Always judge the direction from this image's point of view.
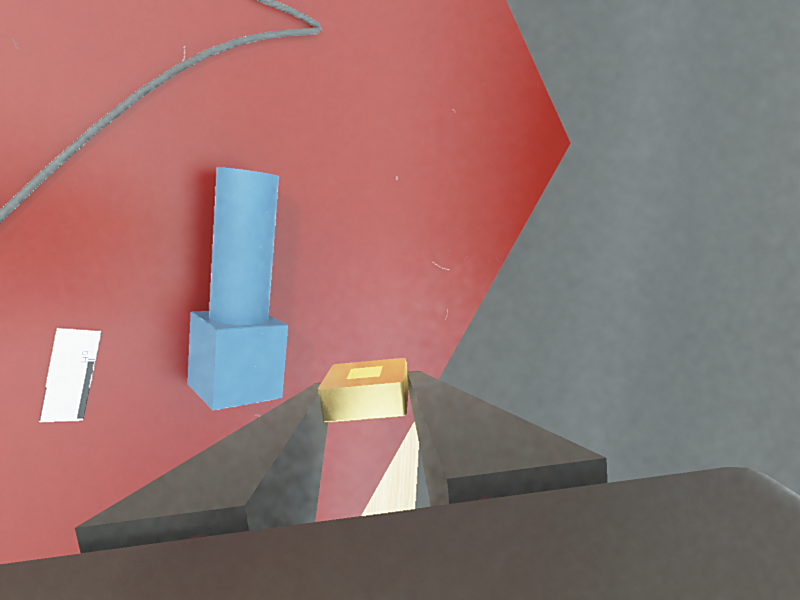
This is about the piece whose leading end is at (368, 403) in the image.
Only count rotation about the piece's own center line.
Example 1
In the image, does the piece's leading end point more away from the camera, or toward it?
away
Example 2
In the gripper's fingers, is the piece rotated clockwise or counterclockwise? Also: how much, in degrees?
6° clockwise
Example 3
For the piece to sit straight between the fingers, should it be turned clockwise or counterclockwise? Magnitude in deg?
6° counterclockwise
